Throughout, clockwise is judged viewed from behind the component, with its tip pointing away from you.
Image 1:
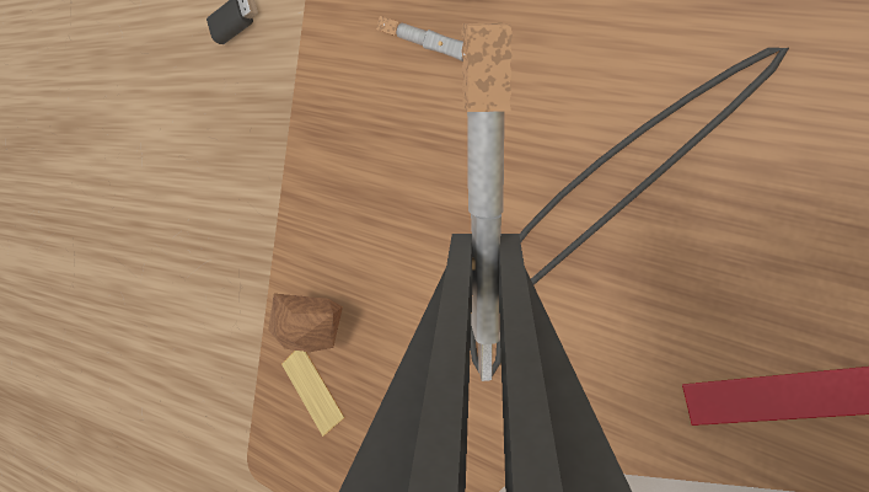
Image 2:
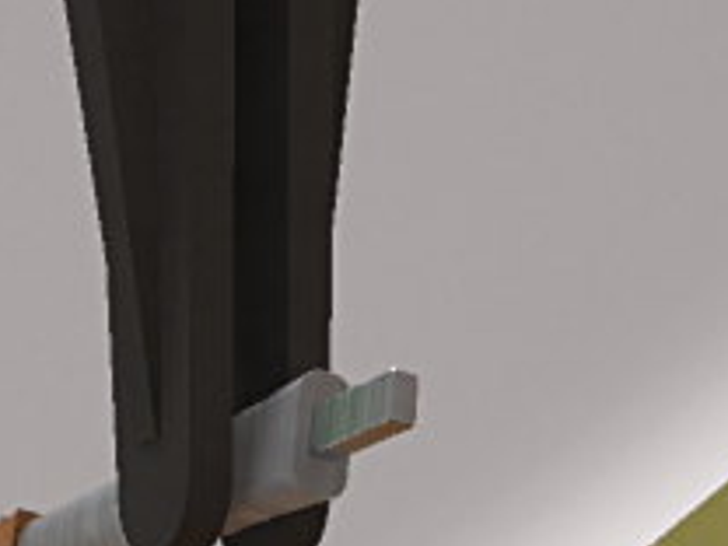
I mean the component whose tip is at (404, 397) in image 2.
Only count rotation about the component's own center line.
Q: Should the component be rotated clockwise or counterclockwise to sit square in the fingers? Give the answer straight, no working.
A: Clockwise
